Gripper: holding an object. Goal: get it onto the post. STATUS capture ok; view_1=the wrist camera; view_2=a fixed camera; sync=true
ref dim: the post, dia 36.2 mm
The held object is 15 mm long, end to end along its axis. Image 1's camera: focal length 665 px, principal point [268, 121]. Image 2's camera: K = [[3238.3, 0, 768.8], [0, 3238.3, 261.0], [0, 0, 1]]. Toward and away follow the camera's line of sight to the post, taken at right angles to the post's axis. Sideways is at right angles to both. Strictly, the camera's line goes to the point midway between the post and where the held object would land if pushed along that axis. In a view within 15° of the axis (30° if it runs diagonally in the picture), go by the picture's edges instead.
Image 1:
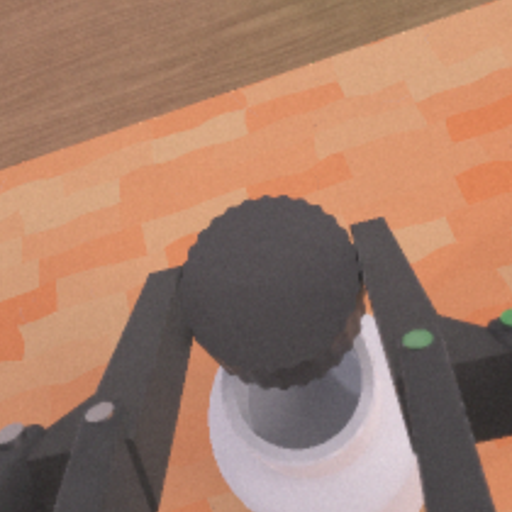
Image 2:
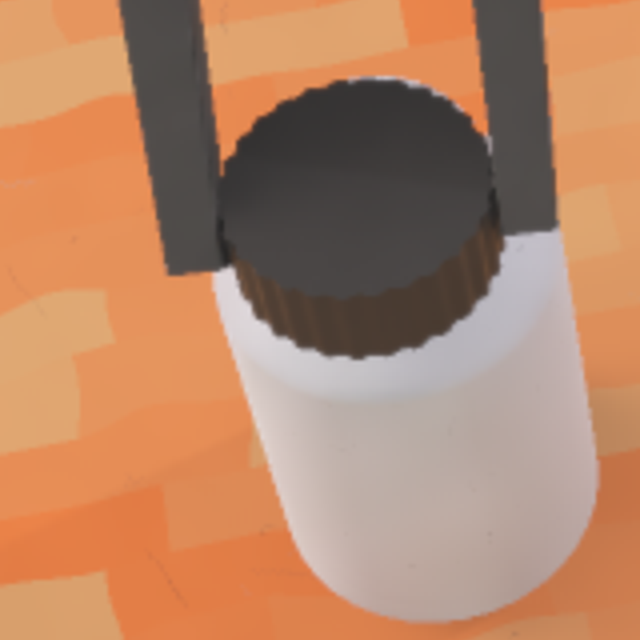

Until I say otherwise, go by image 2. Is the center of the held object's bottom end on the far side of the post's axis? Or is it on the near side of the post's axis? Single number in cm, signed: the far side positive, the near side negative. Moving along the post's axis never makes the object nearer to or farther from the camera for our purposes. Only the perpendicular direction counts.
-1.74
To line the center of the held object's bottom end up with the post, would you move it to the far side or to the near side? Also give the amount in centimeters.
1.74 cm to the far side
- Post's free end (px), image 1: [297, 378]
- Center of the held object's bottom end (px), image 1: [280, 300]
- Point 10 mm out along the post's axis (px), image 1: [289, 364]
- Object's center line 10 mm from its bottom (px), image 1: [272, 285]
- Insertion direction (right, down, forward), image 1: [0.20, 0.59, 0.78]
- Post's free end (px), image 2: [365, 166]
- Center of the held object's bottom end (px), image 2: [370, 247]
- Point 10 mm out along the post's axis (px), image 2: [356, 128]
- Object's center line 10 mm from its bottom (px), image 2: [360, 207]
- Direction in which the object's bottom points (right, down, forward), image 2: [0.04, 0.59, 0.81]
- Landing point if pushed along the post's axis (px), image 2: [373, 259]
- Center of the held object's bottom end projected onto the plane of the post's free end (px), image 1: [283, 305]
